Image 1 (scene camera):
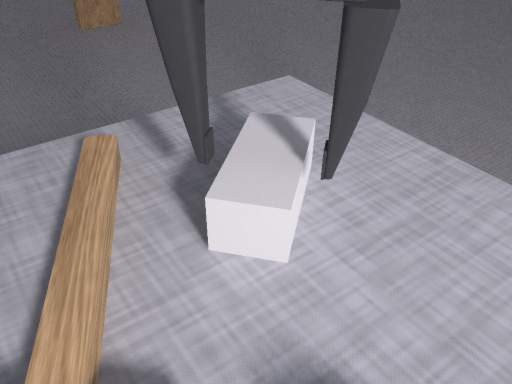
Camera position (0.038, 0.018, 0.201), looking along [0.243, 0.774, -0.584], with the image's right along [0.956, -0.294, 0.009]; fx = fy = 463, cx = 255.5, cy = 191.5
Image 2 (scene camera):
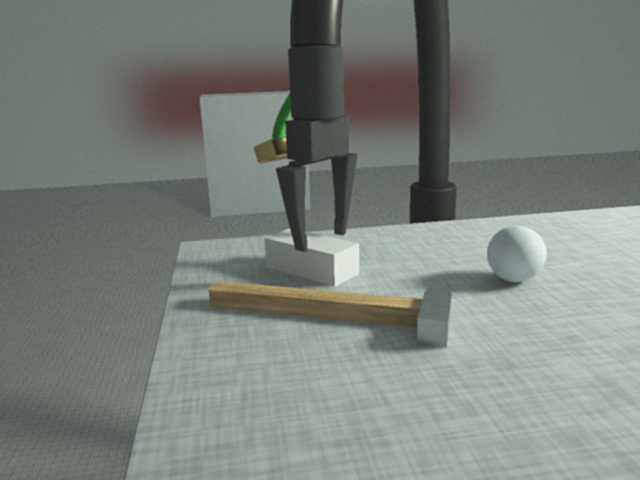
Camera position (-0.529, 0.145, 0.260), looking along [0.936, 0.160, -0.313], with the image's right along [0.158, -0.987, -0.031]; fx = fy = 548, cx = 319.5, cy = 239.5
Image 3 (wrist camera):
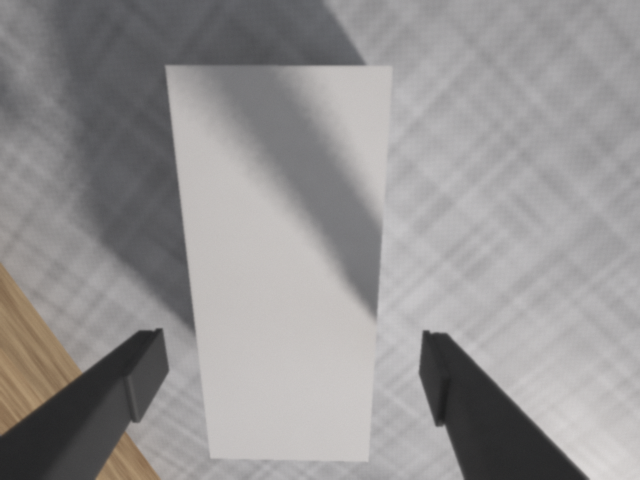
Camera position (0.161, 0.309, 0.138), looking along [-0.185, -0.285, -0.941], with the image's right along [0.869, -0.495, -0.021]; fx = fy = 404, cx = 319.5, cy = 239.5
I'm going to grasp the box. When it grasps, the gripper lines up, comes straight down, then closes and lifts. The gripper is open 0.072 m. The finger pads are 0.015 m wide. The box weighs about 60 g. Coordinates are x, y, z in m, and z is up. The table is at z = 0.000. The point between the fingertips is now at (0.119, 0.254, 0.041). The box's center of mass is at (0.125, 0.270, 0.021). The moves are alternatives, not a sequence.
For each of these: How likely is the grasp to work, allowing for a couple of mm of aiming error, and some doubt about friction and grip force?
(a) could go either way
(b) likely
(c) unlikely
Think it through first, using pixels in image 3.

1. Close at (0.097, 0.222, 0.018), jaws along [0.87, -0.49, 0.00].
Open fingertips: (194, 400) and (389, 402)
Their height above the table: 0.018 m
Way in: clear.
The fingers overlap it by 0.023 m from their tips.
Width at the pads: 0.050 m
Once gripped, the pads press on it head-on.
Weight: about 60 g
Center of mass: (291, 267), 0.055 m horizontally from the middle of where it's gripped
The pads can hold that.
Answer: b

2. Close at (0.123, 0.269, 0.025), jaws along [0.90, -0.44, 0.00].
Open fingertips: (169, 284) and (401, 272)
Their height above the table: 0.025 m
Way in: clear.
The fingers overlap it by 0.016 m from their tips.
Width at the pads: 0.050 m
Once gripped, the pads press on it head-on.
Weight: about 60 g
Center of mass: (291, 267), 0.002 m horizontally from the middle of where it's gripped
The pads can hold that.
Answer: b

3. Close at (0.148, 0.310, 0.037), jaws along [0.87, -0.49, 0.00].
Open fingertips: (131, 119) and (428, 120)
Their height above the table: 0.037 m
Way in: clear.
The fingers overlap it by 0.004 m from their tips.
Width at the pads: 0.049 m
Once gripped, the pads press on it head-on.
Weight: about 60 g
Center of mass: (291, 267), 0.046 m horizontally from the middle of where it's gripped
The pads can hold that.
Answer: b

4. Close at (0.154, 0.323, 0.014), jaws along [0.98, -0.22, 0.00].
Open fingertips: (165, 101) and (406, 20)
Their height above the table: 0.014 m
Way in: clear.
The fingers overlap it by 0.027 m from their tips.
They meet a corner or a slope.
That's too steep for friction to hold.
Answer: c

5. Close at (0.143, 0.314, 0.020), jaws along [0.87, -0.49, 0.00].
Open fingertips: (135, 111) and (393, 111)
Their height above the table: 0.020 m
Way in: clear.
The fingers overlap it by 0.021 m from their tips.
Width at the pads: 0.050 m
Once gripped, the pads press on it head-on.
Weight: about 60 g
Center of mass: (291, 267), 0.047 m horizontally from the middle of where it's gripped
The pads can hold that.
Answer: b

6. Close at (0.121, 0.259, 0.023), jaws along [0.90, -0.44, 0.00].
Open fingertips: (184, 307) and (407, 296)
Their height above the table: 0.023 m
Way in: clear.
The fingers overlap it by 0.018 m from their tips.
Width at the pads: 0.050 m
Once gripped, the pads press on it head-on.
Weight: about 60 g
Center of mass: (291, 267), 0.011 m horizontally from the middle of where it's gripped
The pads can hold that.
Answer: b

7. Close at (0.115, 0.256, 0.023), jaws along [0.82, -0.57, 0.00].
Open fingertips: (174, 310) and (394, 329)
Their height above the table: 0.023 m
Way in: clear.
The fingers overlap it by 0.018 m from their tips.
Width at the pads: 0.050 m
Once gripped, the pads press on it head-on.
Weight: about 60 g
Center of mass: (291, 267), 0.017 m horizontally from the middle of where it's gripped
The pads can hold that.
Answer: b
